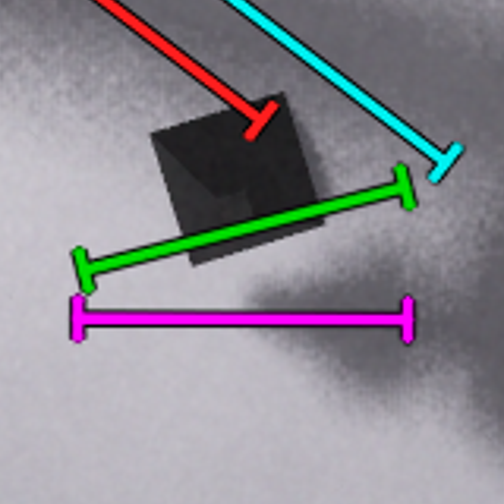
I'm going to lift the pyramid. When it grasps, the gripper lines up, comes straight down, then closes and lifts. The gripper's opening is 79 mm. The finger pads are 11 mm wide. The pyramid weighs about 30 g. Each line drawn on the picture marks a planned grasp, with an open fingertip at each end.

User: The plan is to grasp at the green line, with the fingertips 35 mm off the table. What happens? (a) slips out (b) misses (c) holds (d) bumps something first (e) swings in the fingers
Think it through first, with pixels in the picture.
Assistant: Open fingertips: (83, 270) and (404, 187)
Way in: clear.
The fingers overlap it by 20 mm from their tips.
Width at the pads: 18 mm
Once gripped, the pads press on it about 15° from head-on.
Weight: about 30 g
Center of mass: (237, 186), 6 mm horizontally from the middle of where it's gripped
The pads can hold that.
Answer: c
